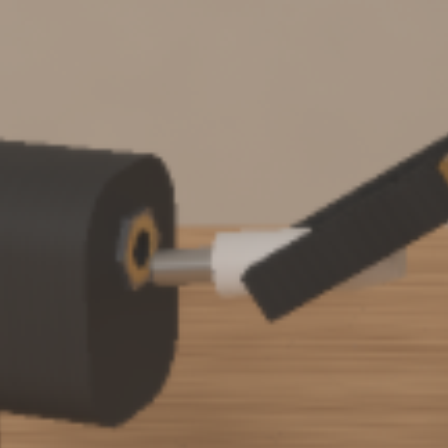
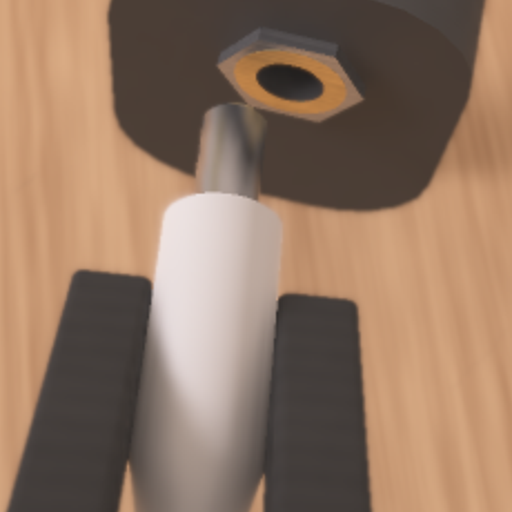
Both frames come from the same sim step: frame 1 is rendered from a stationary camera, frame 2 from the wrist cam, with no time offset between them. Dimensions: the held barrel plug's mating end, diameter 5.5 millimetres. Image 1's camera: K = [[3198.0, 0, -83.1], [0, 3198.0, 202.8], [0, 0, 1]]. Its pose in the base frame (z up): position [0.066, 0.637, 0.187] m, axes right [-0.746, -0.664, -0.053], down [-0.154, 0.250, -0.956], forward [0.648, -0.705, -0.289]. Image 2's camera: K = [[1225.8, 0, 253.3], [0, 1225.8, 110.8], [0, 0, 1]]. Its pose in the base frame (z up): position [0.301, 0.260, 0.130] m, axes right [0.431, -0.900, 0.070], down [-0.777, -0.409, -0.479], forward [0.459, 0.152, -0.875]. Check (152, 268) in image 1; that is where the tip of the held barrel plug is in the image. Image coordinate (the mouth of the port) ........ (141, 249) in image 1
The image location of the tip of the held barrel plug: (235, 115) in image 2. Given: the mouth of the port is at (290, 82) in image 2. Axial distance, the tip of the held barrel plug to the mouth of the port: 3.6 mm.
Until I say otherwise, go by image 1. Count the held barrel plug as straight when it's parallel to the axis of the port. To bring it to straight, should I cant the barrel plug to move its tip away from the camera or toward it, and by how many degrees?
Tip away from the camera, 5°

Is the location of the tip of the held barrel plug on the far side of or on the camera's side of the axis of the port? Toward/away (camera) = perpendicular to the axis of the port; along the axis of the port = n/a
camera's side

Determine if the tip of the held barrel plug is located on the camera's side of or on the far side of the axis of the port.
camera's side

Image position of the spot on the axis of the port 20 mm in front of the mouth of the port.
(263, 262)

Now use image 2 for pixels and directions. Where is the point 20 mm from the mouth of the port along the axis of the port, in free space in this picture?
(237, 294)

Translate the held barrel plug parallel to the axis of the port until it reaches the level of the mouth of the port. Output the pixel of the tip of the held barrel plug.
(244, 81)

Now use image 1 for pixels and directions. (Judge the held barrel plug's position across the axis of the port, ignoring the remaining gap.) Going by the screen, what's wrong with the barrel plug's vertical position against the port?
It's low

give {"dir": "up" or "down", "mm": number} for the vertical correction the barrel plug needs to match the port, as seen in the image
{"dir": "up", "mm": 2.7}

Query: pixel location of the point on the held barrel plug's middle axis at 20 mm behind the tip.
(280, 262)

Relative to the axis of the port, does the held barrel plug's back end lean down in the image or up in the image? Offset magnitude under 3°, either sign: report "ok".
up

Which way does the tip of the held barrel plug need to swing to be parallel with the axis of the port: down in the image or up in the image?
up

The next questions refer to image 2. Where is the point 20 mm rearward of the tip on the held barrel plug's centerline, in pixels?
(211, 325)

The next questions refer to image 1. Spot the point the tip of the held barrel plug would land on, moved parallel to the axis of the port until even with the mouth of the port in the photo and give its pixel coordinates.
(130, 265)

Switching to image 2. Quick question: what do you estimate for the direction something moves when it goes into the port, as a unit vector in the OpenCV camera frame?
[0.22, -0.85, 0.48]
